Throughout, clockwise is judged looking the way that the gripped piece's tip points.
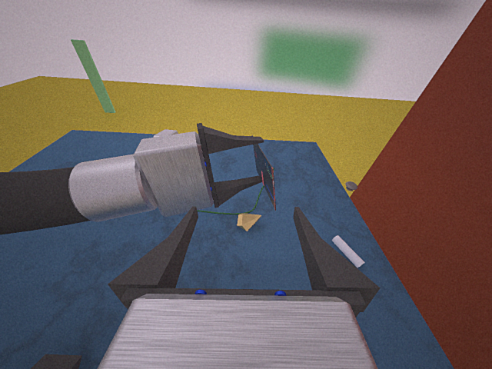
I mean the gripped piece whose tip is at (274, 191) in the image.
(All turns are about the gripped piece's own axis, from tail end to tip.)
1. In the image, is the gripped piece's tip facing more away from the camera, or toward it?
Toward

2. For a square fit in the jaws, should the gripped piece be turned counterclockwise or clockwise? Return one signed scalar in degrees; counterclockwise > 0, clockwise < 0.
+5
